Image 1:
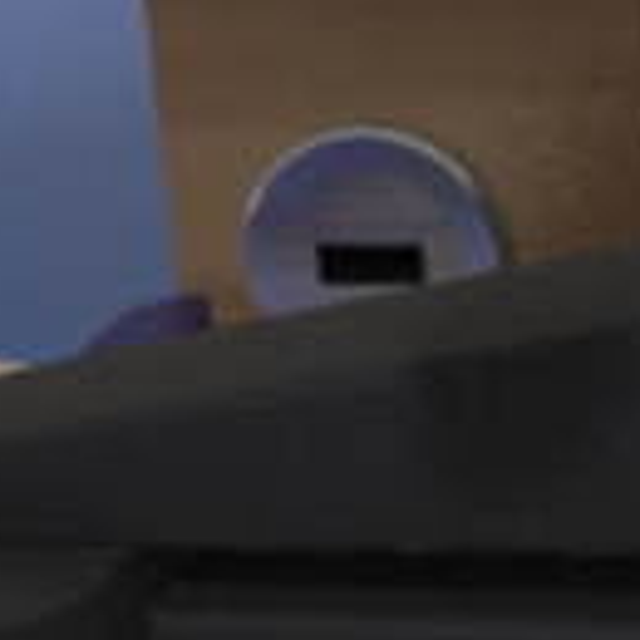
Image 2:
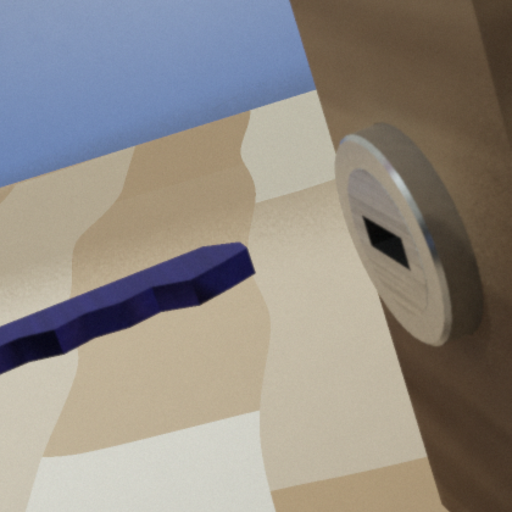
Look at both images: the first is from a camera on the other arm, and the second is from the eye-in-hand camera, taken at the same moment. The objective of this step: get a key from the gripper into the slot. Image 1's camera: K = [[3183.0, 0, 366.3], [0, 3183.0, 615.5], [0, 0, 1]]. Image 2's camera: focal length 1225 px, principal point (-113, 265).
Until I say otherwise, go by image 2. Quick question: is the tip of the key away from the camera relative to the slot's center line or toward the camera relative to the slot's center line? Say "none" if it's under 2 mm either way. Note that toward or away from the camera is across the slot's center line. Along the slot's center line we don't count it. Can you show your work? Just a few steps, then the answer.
Image 2: tip at (247, 257), slot at (386, 241)
Image 1: tip at (194, 314), slot at (371, 264)
Let g be the gap along the axis, d the offset away from image 2's camera, and s the offset downward in image 2
s ≈ -3.2 mm
In image 2 it looks 11.8 mm out along the axis: 0.96 g + 0.29 d = 11.8
In image 1 it looks 11.1 mm out along the axis: 0.4 g + 0.85 d + 0.33 s = 11.1
Solving: g = 9.3 mm, d = 9.9 mm
=> Away

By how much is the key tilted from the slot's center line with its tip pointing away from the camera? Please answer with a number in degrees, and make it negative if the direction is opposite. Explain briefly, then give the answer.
If it were straight, the key would be seen about 79° from end-on
It's seen about 79° from end-on
Its tail end leans 79 - 79 = 0°
=> 0
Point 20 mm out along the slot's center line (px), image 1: (286, 353)
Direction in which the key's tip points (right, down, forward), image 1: [0.28, -0.39, 0.88]
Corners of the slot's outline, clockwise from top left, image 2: (362, 214), (401, 237), (411, 271), (371, 245)
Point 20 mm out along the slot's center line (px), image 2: (167, 326)
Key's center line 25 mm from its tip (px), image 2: (2, 353)
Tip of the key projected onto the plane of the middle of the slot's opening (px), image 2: (342, 220)
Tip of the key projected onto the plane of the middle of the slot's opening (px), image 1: (237, 274)
